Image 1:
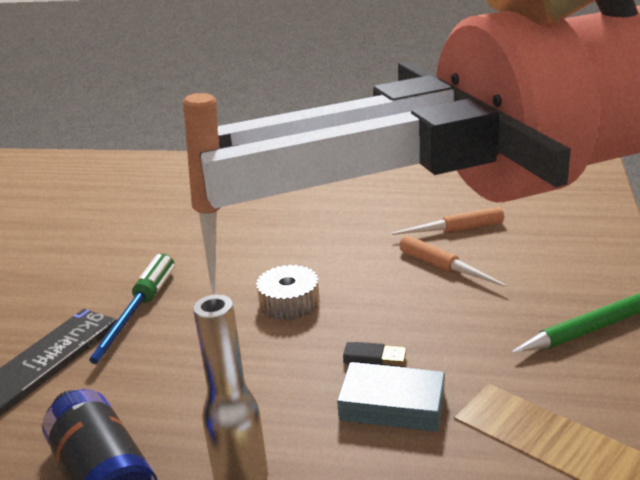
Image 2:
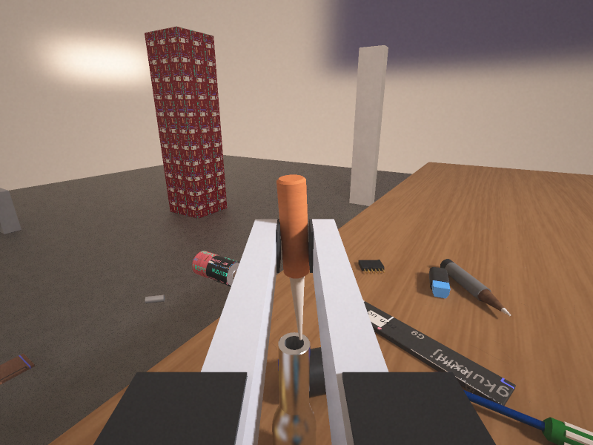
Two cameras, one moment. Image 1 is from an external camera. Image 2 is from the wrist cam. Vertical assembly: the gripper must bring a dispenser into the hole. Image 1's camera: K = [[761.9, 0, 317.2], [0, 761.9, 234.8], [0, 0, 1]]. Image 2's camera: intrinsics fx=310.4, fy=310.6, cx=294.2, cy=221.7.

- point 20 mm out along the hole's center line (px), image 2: (294, 310)
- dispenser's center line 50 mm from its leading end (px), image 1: (205, 186)
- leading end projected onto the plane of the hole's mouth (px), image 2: (300, 344)
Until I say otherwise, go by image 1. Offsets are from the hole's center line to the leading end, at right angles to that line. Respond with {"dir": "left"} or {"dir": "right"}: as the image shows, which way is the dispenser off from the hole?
{"dir": "right"}
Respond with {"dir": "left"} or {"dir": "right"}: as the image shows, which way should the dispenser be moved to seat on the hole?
{"dir": "left"}
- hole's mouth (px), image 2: (294, 342)
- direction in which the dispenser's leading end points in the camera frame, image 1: [-0.01, 0.87, 0.50]
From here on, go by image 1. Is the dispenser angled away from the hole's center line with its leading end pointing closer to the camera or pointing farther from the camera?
farther
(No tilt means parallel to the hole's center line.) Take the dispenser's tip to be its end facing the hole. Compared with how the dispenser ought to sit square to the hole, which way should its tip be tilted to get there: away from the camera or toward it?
Toward it
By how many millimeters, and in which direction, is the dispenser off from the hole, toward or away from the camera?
3.5 mm away from the camera
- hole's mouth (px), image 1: (212, 305)
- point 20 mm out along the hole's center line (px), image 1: (206, 264)
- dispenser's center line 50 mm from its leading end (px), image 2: (295, 254)
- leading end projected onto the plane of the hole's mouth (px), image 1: (214, 300)
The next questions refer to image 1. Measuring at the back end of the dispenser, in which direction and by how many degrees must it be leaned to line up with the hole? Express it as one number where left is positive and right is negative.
+4°
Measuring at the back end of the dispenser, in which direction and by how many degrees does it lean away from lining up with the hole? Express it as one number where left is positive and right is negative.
-4°
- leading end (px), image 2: (300, 339)
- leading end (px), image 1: (213, 292)
